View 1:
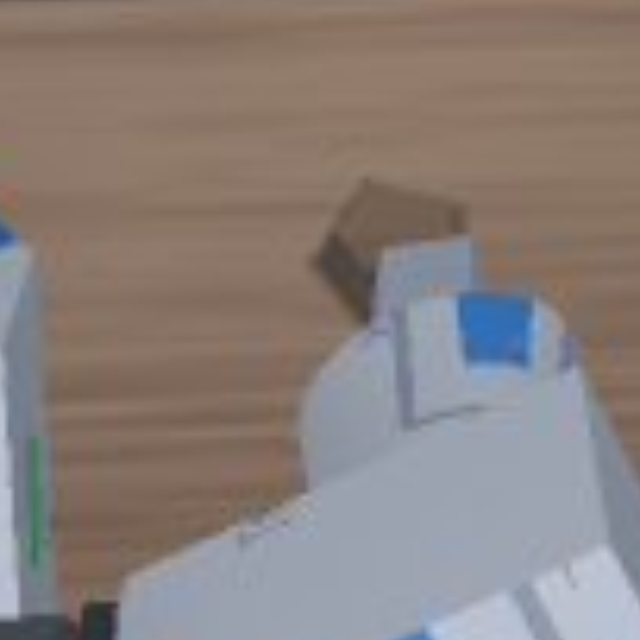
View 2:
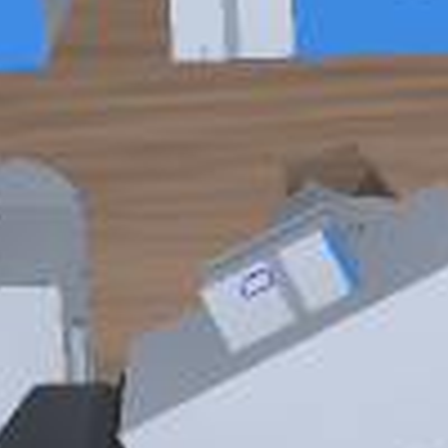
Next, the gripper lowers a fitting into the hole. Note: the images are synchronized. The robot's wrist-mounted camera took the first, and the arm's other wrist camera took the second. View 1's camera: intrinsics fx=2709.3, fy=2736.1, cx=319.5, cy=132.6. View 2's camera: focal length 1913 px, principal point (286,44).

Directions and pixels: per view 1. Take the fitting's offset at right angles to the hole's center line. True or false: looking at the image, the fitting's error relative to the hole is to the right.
True
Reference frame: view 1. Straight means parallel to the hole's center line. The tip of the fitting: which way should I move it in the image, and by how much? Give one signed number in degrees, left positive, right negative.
3°
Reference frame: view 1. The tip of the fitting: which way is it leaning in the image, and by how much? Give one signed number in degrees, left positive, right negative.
-3°
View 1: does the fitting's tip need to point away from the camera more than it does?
yes
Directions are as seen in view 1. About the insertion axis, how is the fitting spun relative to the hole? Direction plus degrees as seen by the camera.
CCW 25°
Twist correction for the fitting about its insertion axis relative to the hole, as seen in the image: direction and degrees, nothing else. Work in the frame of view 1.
clockwise 25°
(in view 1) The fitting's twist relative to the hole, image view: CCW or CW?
CCW
